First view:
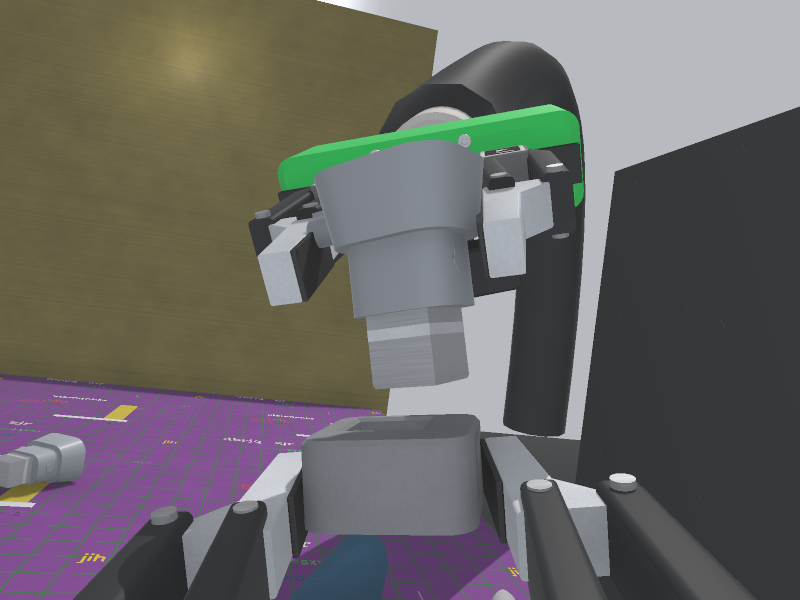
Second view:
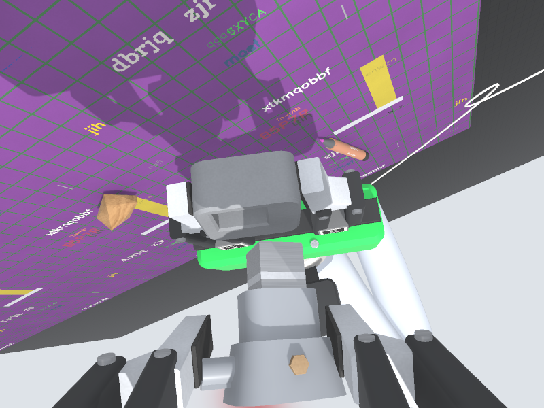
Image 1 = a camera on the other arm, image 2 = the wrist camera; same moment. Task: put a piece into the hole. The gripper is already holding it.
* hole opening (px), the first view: [387, 423]
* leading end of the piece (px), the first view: [422, 383]
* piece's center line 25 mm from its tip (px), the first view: [410, 277]
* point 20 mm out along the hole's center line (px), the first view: [383, 342]
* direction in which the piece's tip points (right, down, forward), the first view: [0.11, 0.99, -0.08]
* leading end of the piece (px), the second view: [273, 247]
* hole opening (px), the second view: [240, 220]
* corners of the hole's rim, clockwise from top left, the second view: [210, 215], [264, 208], [267, 224], [219, 231]
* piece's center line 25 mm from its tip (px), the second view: [278, 316]
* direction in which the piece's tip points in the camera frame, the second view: [-0.07, -0.93, 0.36]
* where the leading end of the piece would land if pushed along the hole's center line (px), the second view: [269, 222]
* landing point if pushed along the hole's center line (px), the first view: [424, 426]
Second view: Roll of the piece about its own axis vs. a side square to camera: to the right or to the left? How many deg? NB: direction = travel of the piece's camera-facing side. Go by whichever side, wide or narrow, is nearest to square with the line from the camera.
21 deg right
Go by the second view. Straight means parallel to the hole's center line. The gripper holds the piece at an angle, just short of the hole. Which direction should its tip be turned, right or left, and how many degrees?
Left, 3 degrees
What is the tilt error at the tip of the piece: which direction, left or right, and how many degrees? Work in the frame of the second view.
Right, 3°
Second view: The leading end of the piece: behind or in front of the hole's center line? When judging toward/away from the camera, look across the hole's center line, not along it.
behind
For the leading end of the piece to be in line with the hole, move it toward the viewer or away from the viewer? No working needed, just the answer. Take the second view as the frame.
toward
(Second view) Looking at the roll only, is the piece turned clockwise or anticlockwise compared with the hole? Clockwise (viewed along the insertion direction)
clockwise
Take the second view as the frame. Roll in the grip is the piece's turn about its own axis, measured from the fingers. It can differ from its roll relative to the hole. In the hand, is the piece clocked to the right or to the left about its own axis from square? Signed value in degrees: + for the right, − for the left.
+22
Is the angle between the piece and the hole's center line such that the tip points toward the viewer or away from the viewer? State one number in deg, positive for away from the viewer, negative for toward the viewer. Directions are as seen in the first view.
-1
